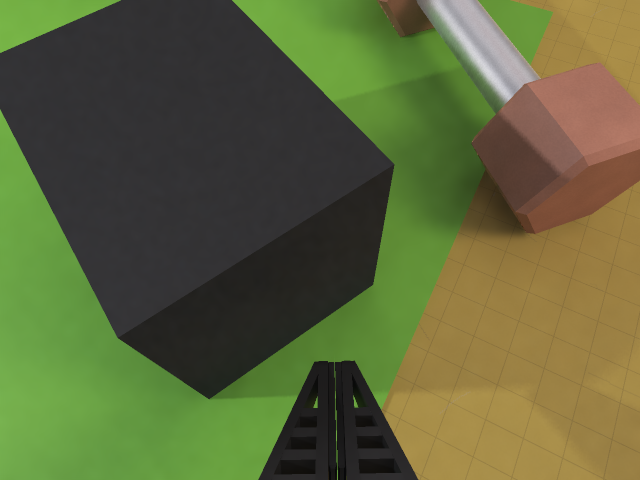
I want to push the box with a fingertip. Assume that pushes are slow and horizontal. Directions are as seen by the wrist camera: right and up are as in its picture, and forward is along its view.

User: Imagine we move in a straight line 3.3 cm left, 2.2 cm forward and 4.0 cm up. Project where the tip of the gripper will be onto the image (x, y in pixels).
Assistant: (238, 238)

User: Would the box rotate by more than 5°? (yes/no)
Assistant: no
